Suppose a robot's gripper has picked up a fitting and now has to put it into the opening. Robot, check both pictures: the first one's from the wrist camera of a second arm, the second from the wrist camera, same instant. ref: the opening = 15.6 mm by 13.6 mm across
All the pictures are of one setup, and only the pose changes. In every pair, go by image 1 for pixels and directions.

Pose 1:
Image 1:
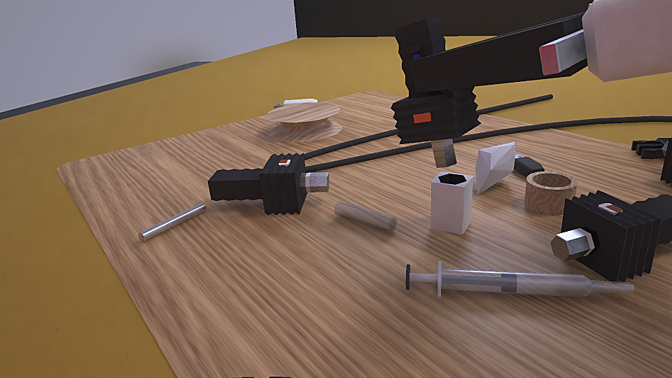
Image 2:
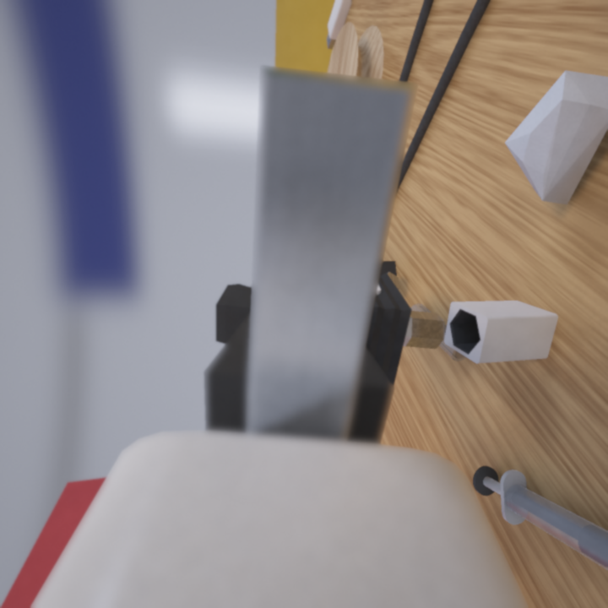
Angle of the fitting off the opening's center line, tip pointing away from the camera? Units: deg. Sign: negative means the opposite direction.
-7
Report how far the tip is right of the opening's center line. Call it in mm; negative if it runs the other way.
-3
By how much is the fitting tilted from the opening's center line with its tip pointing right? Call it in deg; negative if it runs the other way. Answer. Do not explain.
+12
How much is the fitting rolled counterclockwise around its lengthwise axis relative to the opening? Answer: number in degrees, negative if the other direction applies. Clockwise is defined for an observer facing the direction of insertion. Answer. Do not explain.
-7
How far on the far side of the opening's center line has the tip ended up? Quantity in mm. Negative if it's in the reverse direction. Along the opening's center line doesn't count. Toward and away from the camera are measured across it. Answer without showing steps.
0
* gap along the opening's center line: 9 mm

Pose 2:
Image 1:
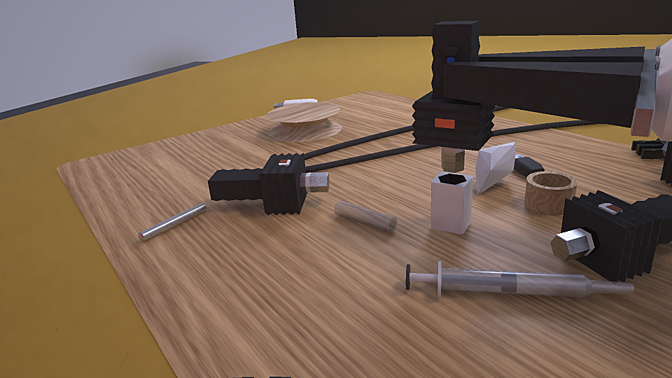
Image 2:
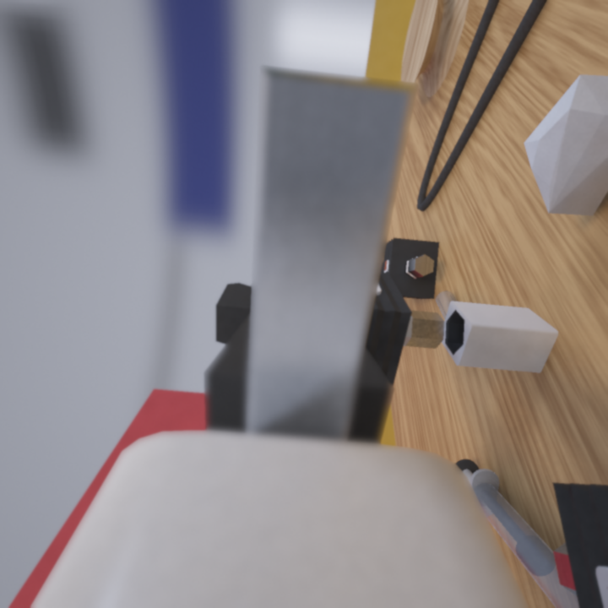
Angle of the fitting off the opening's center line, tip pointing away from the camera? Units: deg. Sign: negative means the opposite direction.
0
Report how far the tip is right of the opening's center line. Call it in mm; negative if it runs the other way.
0
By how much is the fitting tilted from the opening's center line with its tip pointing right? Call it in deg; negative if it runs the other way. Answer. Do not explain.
0
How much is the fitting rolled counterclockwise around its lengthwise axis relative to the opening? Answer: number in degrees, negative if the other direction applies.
0
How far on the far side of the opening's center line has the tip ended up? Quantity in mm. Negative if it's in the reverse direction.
0
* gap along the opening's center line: 6 mm

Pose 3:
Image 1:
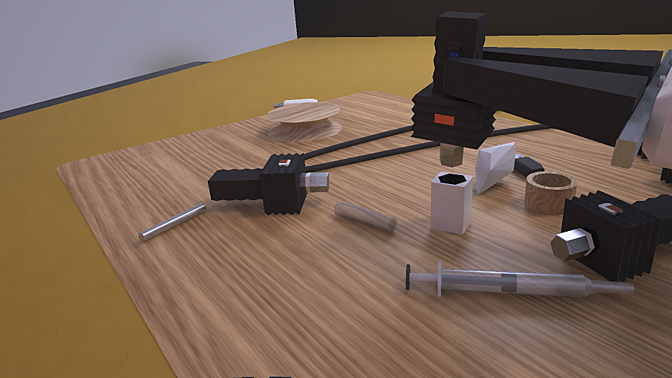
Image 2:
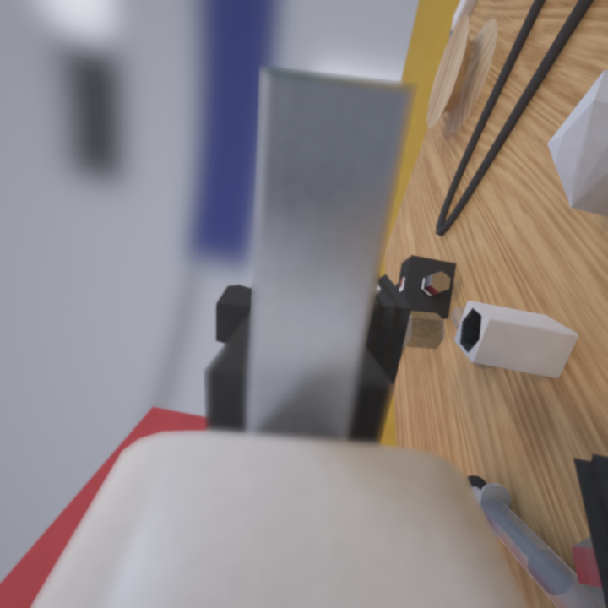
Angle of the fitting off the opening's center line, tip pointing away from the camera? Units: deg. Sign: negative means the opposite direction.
+6
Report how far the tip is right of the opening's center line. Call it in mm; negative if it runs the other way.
-1
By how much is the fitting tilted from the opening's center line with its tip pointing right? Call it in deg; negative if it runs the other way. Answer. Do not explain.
-2
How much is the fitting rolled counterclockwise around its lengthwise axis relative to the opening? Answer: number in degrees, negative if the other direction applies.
-2
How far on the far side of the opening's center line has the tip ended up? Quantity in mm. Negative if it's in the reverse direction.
-3
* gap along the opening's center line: 11 mm

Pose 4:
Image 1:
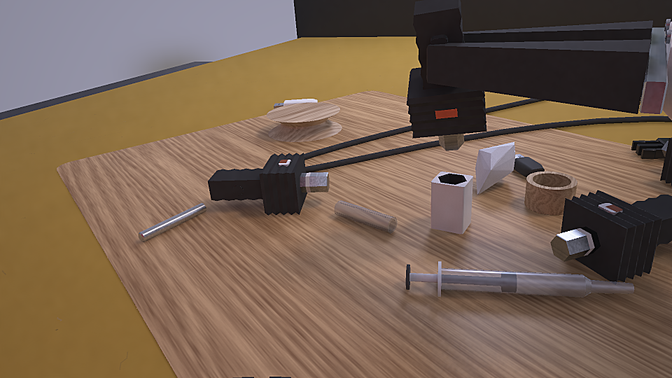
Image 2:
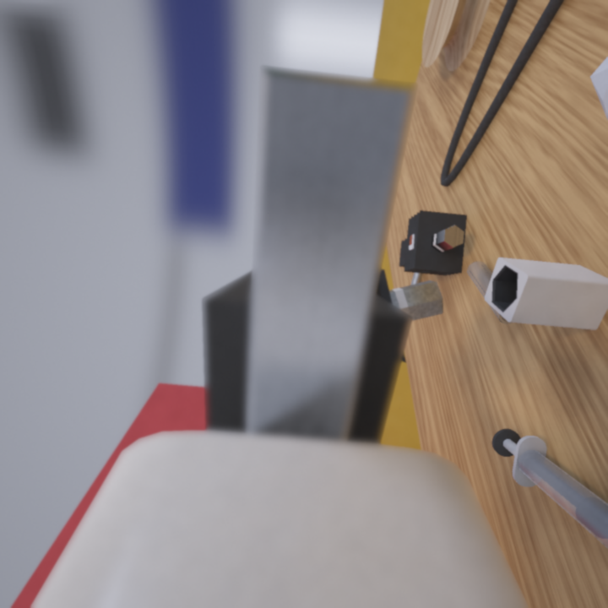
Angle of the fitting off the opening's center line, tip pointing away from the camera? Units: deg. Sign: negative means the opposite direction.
+20
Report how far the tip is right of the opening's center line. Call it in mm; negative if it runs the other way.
-1
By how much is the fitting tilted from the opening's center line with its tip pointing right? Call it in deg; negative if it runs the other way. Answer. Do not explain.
+6
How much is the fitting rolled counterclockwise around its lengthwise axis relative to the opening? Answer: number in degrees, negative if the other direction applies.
+18
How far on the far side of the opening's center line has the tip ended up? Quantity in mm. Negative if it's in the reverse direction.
-5
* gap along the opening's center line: 23 mm
